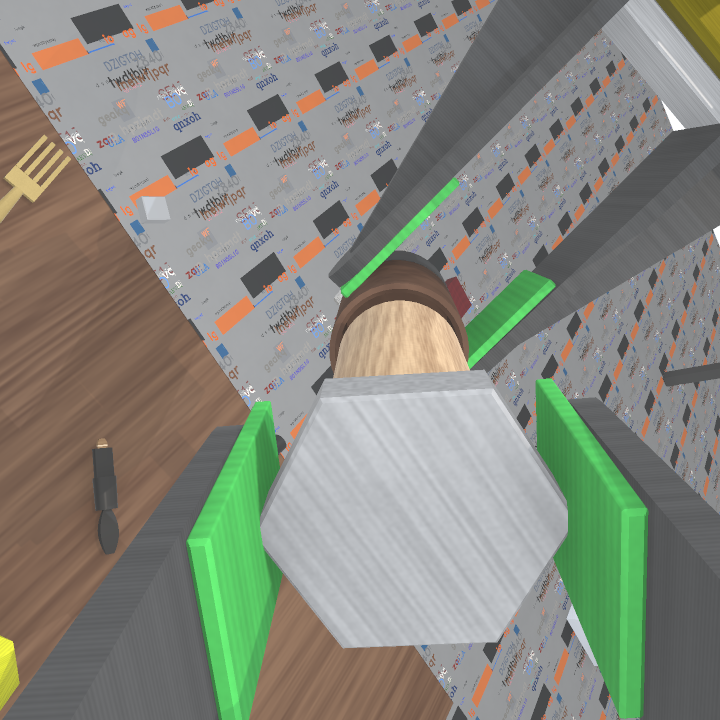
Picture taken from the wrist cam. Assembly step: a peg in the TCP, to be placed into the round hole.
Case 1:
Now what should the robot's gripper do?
It's lined up and straight, so guide it straight in.
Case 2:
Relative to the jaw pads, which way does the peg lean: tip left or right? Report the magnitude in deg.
0°
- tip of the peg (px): (399, 360)
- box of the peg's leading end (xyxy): [338, 300, 460, 417]
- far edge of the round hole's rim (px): (402, 408)
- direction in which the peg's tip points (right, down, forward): [0.03, -0.29, 0.96]
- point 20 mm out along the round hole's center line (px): (400, 380)
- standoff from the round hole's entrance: 6.8 mm
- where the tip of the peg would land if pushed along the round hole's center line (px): (398, 352)
